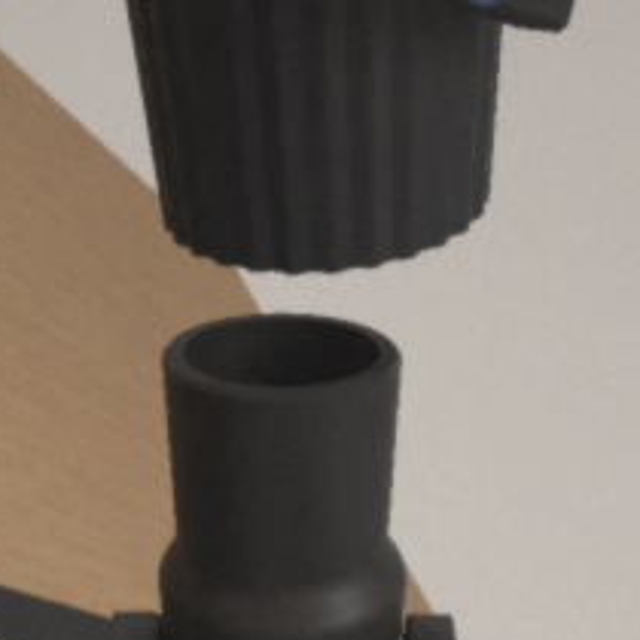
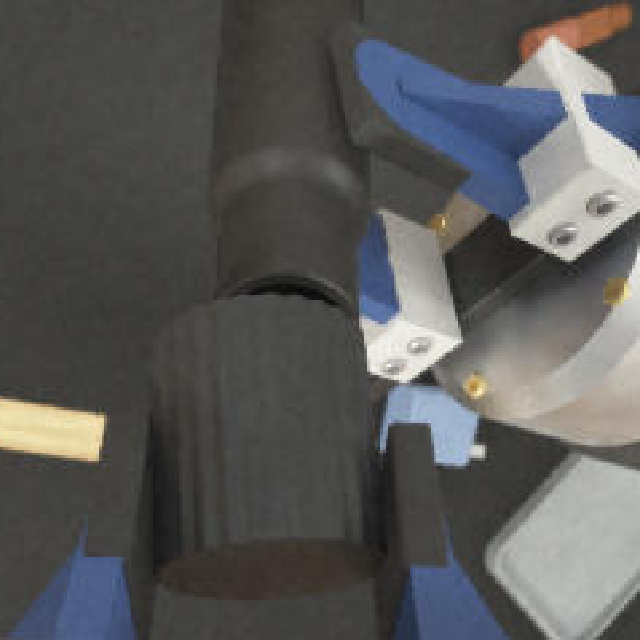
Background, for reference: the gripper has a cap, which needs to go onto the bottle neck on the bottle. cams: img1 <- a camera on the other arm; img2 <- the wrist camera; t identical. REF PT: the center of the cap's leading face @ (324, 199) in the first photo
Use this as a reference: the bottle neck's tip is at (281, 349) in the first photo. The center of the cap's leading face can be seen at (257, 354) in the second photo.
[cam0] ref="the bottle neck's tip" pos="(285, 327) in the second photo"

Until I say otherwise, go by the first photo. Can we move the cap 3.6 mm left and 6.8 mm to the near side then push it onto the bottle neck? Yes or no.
No. Swing the cap's tail end 4.5 degrees right and 9.4 degrees to the far side, pivoting on its leading end. Then make that move, and slide it straight on.
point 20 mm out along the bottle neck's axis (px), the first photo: (280, 80)
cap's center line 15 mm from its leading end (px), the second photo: (265, 459)
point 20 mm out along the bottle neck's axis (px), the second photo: (282, 443)
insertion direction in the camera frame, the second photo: [0.02, -0.90, 0.44]
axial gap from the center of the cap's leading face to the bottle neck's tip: 10.6 mm
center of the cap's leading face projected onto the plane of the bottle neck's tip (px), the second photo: (260, 293)
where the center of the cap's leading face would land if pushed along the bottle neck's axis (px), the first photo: (321, 325)
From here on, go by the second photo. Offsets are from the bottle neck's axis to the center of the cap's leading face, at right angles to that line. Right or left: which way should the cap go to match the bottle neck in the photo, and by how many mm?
Right, 3.7 mm
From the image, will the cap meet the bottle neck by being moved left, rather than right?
No
